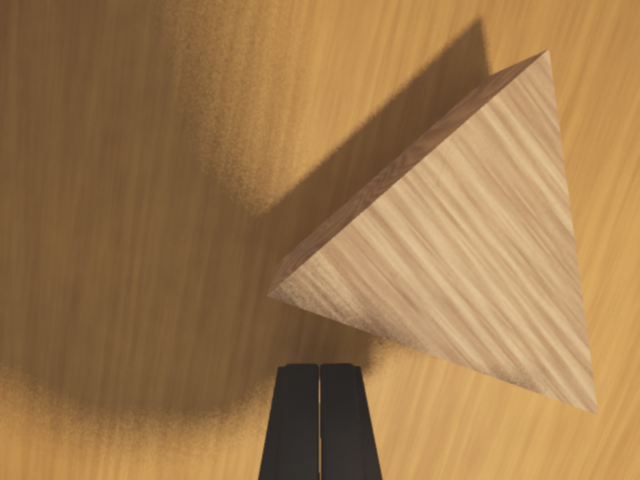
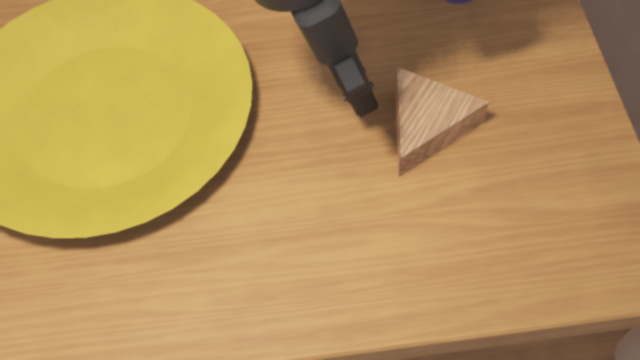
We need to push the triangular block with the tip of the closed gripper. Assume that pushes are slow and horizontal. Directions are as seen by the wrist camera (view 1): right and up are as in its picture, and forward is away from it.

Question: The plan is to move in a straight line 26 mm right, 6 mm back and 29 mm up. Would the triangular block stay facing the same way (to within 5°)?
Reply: Yes.

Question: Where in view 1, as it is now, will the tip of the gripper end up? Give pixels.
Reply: (418, 287)
